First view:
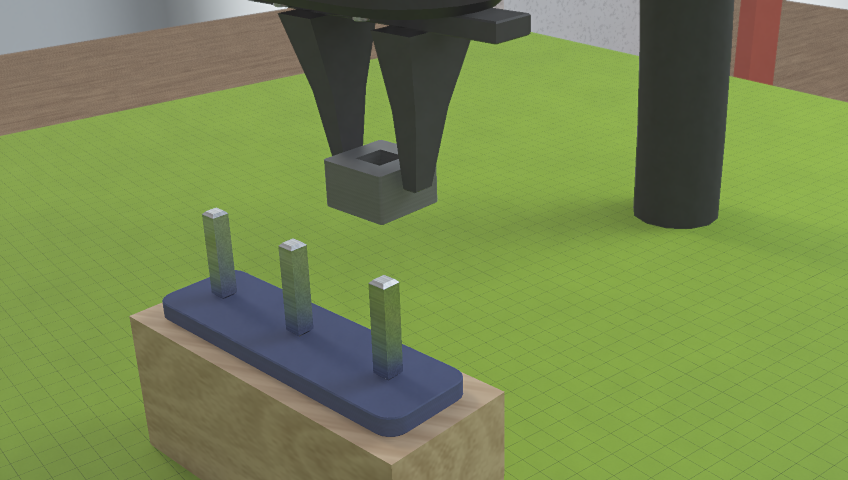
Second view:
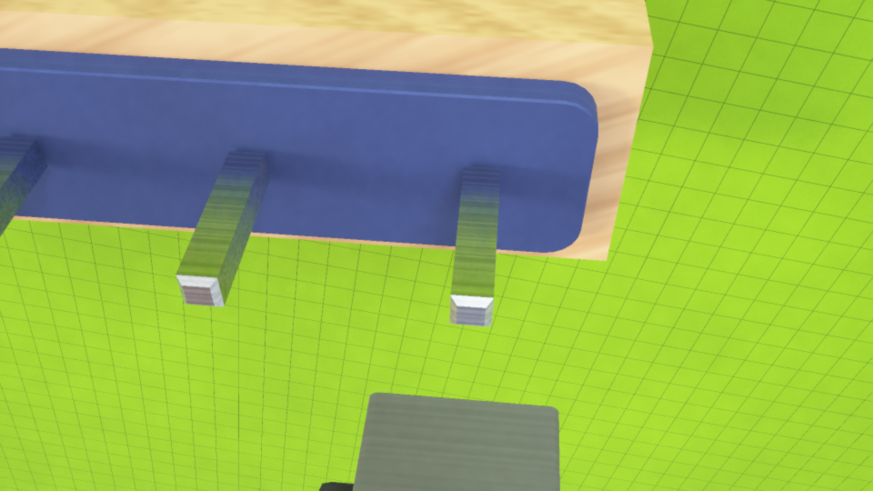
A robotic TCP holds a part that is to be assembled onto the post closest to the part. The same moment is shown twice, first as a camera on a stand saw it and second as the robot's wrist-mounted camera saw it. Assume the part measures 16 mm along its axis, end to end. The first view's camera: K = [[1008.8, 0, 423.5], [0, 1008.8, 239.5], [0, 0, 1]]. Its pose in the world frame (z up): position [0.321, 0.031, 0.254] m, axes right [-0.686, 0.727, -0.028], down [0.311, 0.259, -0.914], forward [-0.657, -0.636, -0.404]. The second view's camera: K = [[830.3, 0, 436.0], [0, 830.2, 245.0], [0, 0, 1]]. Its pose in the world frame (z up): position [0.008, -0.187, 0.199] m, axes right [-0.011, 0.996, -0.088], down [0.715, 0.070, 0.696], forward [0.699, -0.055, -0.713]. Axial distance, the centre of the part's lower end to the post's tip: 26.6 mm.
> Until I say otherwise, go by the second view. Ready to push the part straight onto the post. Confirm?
Yes. It's lined up and straight, so slide it straight on.

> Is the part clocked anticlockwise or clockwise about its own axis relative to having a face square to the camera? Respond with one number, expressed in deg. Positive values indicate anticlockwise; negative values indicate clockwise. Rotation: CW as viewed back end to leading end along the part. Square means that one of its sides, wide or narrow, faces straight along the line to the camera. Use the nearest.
1
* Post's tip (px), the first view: [383, 279]
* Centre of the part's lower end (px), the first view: [382, 204]
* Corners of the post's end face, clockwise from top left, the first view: [373, 279], [383, 274], [394, 279], [383, 283]
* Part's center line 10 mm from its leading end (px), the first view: [380, 174]
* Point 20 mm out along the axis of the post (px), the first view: [380, 223]
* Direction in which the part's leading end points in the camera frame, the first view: [0.03, 0.91, 0.40]
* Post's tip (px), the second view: [470, 316]
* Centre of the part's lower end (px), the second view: [460, 449]
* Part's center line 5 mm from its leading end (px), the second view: [458, 480]
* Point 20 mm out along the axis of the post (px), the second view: [463, 415]
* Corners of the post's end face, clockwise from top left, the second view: [457, 305], [485, 307], [484, 326], [456, 324]
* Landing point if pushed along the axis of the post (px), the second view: [471, 312]
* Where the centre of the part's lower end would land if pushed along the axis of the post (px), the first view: [386, 278]
